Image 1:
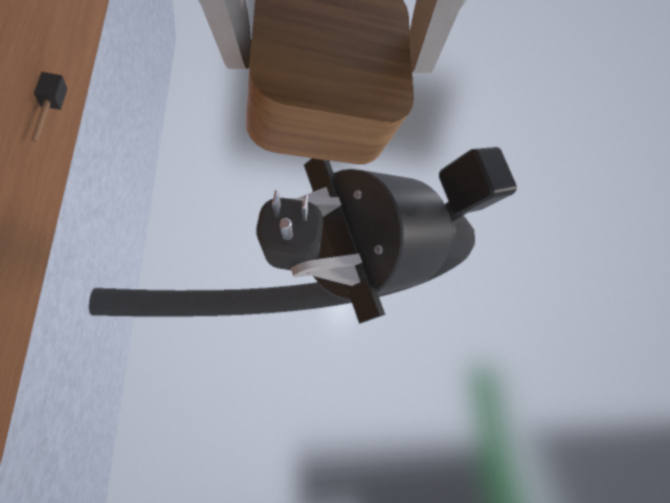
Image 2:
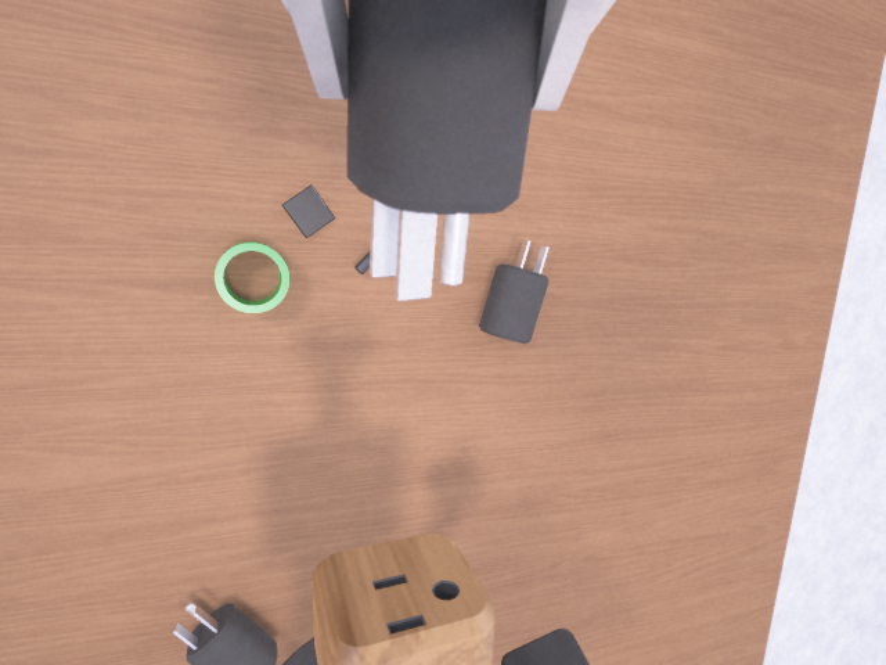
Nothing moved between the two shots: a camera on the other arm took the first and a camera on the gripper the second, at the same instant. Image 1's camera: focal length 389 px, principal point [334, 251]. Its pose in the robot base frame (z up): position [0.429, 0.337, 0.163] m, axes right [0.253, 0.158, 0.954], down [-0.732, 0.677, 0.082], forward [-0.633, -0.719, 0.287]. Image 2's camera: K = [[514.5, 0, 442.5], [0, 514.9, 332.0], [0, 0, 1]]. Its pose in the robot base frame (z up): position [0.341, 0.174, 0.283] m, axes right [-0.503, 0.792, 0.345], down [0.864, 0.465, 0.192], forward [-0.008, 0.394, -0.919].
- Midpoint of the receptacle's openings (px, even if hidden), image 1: [337, 113]
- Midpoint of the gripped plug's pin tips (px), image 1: [288, 210]
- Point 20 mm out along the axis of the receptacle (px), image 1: [320, 152]
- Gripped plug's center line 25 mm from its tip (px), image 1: [290, 229]
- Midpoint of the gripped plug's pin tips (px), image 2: [423, 285]
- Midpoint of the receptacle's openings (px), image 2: [420, 596]
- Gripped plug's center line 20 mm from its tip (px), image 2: [431, 177]
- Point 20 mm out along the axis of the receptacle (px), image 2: [423, 515]
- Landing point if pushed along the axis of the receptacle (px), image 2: [415, 586]
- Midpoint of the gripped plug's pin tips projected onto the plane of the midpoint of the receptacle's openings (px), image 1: [325, 110]

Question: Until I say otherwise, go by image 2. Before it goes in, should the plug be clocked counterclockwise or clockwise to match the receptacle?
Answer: clockwise

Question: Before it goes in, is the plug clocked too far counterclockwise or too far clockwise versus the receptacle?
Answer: counterclockwise

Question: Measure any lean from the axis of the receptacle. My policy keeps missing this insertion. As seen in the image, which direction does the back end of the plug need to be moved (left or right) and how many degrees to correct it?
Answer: Left, 3 degrees

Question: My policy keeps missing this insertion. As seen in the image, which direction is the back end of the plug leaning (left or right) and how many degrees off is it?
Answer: Right, 3 degrees

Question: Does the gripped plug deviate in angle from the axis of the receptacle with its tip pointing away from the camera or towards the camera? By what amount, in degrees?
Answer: 10° away

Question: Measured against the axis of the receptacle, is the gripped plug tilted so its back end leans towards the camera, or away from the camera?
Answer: Towards

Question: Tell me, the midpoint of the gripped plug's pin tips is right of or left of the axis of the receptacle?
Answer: Left

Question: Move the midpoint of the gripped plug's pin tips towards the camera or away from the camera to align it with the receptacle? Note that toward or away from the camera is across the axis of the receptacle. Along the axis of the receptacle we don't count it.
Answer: Towards

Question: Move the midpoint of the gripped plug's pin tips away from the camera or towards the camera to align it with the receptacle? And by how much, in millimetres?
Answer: 3.0 mm towards

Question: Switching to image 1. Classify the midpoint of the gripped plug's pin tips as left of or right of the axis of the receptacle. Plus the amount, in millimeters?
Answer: 3.1 mm left

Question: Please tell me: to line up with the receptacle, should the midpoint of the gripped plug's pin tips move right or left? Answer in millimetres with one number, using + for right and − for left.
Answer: 3.1

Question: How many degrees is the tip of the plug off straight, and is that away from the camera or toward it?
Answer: 4°, toward the camera
